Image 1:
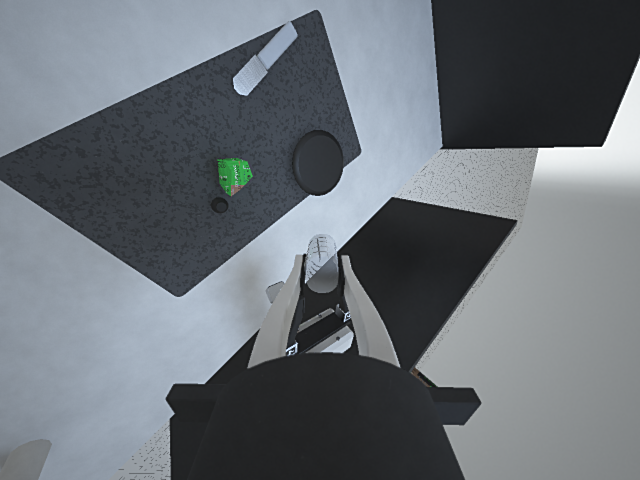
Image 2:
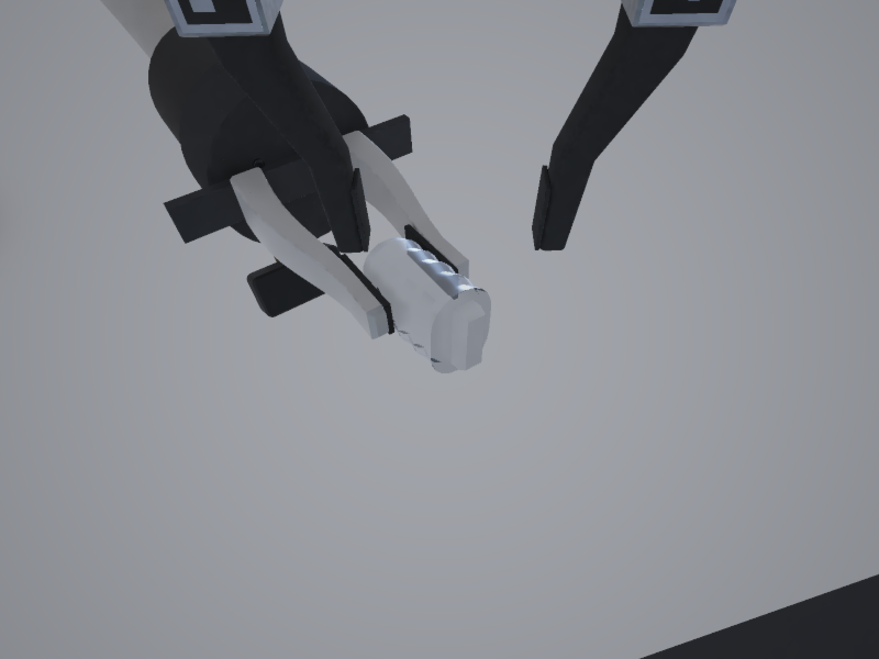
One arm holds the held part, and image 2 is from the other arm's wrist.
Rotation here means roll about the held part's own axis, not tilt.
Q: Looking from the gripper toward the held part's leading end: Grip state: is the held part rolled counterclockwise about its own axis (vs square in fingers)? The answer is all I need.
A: yes
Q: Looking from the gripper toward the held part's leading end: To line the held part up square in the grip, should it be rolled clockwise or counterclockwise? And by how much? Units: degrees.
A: 9° clockwise
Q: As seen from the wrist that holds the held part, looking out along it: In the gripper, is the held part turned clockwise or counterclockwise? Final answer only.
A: counterclockwise
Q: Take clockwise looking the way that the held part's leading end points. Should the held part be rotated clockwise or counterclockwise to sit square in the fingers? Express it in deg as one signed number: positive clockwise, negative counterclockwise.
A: 9
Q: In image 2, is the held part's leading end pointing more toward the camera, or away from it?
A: toward
